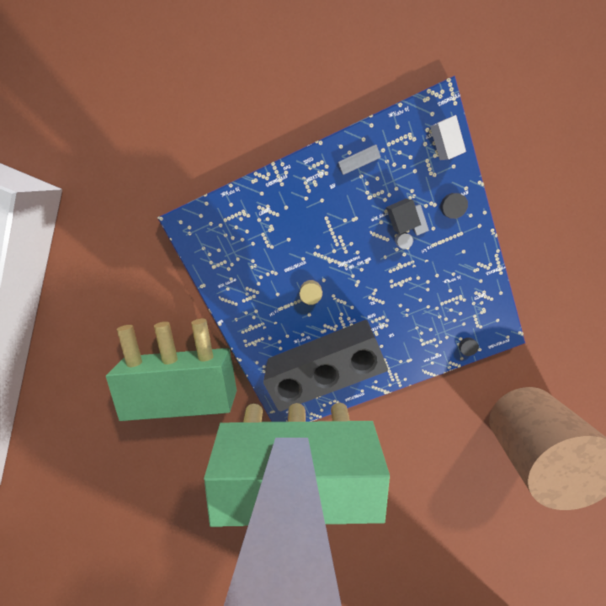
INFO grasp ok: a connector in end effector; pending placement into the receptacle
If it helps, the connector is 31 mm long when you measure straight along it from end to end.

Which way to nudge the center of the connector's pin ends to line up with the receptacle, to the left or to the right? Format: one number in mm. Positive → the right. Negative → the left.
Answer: +9
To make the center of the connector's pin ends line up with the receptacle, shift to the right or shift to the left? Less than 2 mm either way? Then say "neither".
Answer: Right
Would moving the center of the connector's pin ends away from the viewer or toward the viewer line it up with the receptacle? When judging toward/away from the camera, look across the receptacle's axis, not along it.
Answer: Toward
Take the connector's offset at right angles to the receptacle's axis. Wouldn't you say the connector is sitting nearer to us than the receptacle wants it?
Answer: No
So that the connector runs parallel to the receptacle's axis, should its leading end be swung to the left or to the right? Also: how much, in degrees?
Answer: 1 degree right
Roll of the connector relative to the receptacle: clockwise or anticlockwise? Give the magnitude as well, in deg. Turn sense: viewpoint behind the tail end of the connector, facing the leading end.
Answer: 24 degrees clockwise
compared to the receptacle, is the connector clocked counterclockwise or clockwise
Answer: clockwise
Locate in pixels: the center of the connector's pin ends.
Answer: [296, 410]
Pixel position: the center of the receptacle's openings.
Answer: [325, 375]
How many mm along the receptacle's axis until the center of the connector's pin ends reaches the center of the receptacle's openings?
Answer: 8 mm
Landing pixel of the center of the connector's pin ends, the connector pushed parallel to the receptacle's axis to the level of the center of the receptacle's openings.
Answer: [297, 394]
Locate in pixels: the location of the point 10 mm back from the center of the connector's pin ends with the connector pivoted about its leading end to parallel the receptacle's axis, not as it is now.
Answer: [295, 434]
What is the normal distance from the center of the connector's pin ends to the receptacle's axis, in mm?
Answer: 11
